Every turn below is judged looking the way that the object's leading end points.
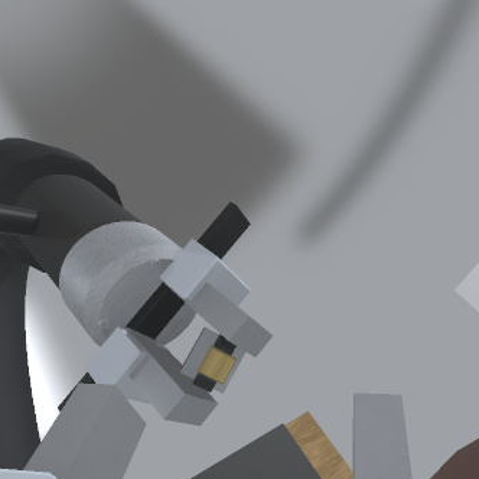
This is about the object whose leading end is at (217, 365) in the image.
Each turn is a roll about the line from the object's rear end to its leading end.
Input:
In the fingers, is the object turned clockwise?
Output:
Yes
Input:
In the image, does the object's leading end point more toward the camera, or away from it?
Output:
Toward
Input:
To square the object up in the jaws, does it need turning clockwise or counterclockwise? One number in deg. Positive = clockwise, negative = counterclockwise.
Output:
-10
